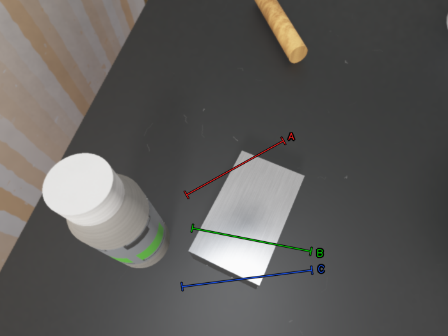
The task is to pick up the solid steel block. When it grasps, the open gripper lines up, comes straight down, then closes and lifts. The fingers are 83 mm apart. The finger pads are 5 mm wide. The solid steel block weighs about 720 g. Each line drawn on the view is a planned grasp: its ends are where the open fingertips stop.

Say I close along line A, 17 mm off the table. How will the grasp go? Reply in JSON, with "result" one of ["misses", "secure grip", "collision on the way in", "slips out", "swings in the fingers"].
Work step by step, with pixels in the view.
Open fingertips: (186, 194) and (283, 140)
Way in: clear.
The fingers overlap it by 7 mm from their tips.
They meet a corner or a slope.
That's too steep for friction to hold.
Answer: {"result": "slips out"}
